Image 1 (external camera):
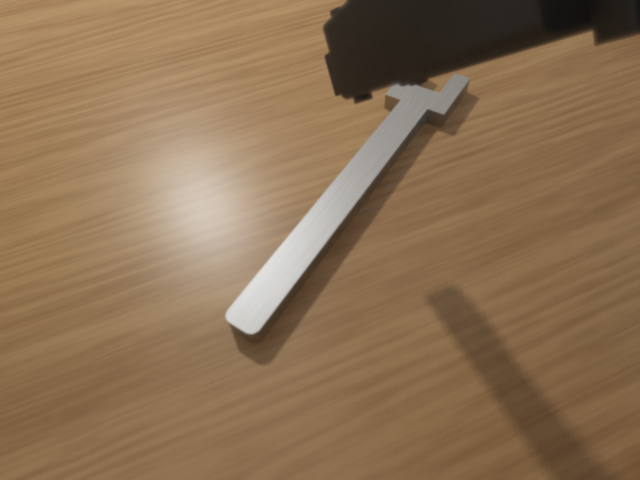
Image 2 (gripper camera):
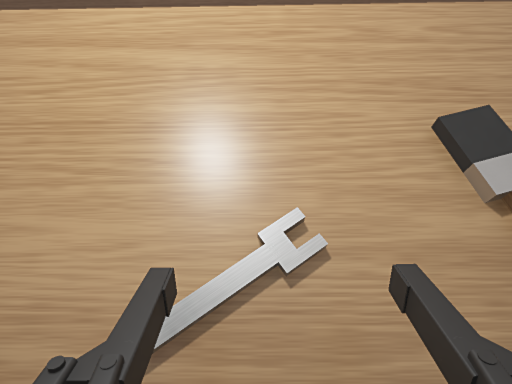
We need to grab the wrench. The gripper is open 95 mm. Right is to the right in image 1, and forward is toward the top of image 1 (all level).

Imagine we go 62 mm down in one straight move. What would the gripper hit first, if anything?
The wrench
